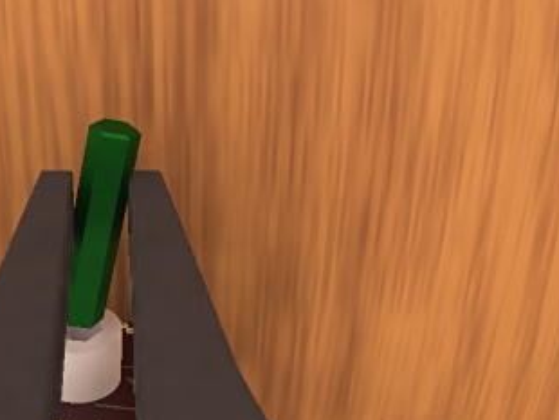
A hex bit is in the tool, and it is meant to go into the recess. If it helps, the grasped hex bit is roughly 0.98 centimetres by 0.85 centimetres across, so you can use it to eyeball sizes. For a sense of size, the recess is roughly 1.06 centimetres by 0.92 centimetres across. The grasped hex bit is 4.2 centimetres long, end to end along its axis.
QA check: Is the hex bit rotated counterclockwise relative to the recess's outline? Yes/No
Yes
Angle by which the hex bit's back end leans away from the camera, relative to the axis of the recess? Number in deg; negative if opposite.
1
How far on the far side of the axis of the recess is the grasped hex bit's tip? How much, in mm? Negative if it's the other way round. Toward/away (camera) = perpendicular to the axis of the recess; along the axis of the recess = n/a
0.8
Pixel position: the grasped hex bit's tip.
(79, 317)
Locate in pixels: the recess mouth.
(77, 327)
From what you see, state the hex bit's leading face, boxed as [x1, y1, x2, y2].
[60, 306, 98, 328]
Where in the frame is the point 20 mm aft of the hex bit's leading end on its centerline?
(95, 231)
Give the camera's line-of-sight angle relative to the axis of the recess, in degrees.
54
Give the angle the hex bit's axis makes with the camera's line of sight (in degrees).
57
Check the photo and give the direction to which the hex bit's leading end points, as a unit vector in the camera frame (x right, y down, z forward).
[-0.17, 0.90, 0.41]
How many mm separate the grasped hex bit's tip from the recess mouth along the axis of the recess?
1.9 mm
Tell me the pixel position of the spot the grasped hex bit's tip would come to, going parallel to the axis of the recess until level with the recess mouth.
(79, 324)
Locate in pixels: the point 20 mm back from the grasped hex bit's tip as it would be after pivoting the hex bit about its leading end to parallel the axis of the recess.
(77, 232)
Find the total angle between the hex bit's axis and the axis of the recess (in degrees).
10
